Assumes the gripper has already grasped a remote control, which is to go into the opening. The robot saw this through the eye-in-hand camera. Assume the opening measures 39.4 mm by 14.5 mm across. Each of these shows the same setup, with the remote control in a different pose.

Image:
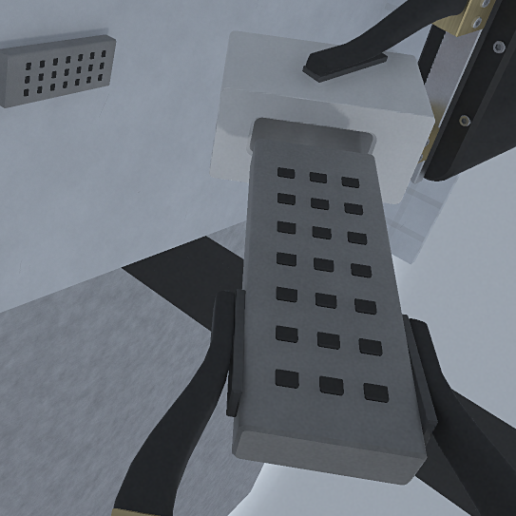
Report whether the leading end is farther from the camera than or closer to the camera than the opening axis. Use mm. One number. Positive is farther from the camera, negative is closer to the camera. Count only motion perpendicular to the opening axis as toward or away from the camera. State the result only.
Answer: 0.0
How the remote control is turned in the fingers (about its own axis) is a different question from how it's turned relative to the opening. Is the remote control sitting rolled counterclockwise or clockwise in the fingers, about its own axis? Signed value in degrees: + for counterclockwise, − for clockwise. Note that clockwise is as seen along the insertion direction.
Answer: 0
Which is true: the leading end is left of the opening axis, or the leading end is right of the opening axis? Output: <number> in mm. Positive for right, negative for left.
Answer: 0.0

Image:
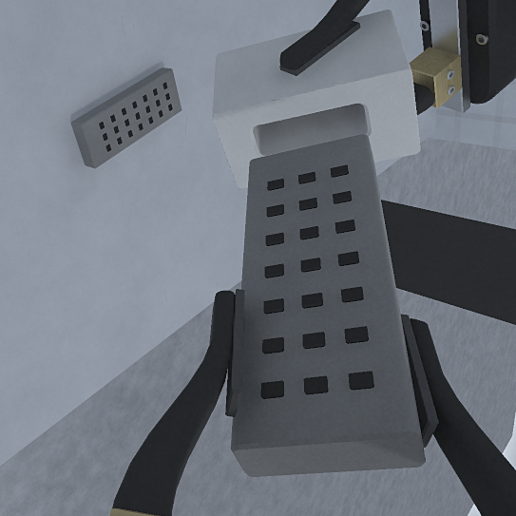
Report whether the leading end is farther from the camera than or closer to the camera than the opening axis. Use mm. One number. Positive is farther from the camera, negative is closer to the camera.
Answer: -7.1
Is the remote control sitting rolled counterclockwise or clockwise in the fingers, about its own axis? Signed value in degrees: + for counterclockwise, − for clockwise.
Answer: +26
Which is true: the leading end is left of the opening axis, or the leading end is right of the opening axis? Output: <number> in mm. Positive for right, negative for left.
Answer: -0.8
